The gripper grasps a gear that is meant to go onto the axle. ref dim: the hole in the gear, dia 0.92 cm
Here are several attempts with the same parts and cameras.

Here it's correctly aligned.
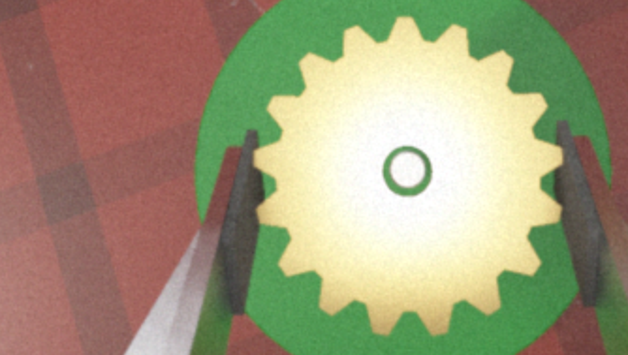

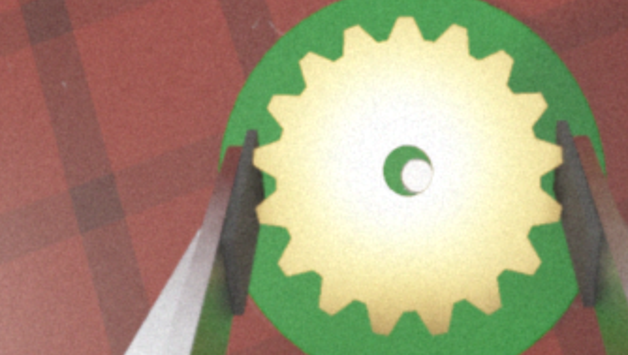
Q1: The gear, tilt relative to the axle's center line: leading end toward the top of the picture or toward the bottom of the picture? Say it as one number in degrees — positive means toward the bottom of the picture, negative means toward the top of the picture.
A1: -2
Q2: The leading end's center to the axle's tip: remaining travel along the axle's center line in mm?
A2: Can't tell exactly when looking along the axis: probably 15 to 36 mm. A look from the side would settle it.

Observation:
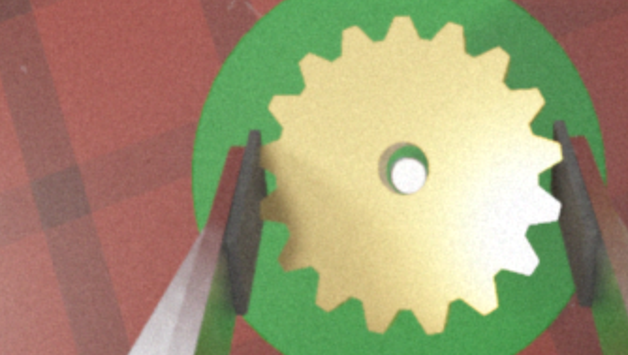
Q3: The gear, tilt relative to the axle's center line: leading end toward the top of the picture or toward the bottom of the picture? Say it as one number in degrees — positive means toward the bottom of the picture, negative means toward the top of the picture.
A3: 4
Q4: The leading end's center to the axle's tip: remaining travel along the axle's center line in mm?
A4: Can't tell exactly when looking along the axis: probably 2 to 21 mm. A look from the side would settle it.

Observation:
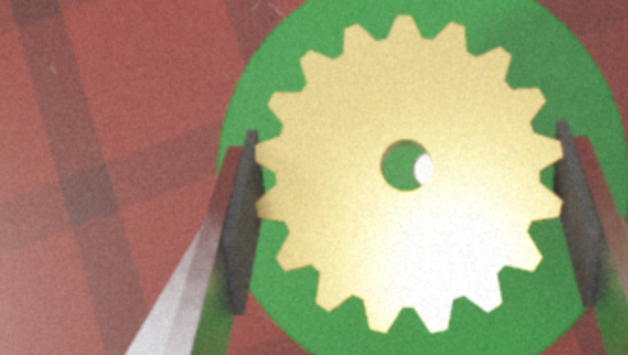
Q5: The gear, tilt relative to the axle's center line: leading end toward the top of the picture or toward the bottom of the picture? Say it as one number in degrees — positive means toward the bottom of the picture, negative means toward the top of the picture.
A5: 6
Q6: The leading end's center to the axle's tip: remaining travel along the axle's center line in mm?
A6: Can't tell exactly when looking along the axis: probably 3 to 22 mm. A look from the side would settle it.

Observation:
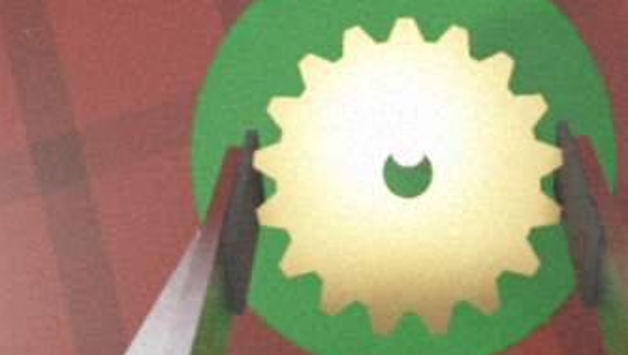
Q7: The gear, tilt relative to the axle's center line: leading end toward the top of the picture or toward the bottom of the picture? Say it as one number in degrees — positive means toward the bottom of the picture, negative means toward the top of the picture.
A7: -2
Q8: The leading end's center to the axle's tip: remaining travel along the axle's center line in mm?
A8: Can't tell exactly when looking along the axis: probably 0 to 13 mm. A look from the side would settle it.

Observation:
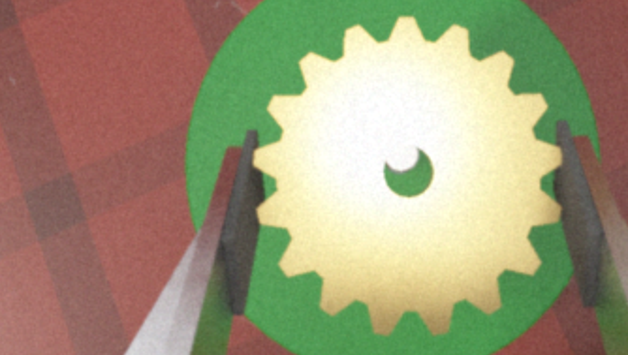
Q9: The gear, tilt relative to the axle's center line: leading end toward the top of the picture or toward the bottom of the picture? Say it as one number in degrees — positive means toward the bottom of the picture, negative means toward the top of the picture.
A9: -2
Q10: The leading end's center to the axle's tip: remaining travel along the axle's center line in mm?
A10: Can't tell exactly when looking along the axis: probably 0 to 19 mm. A look from the side would settle it.
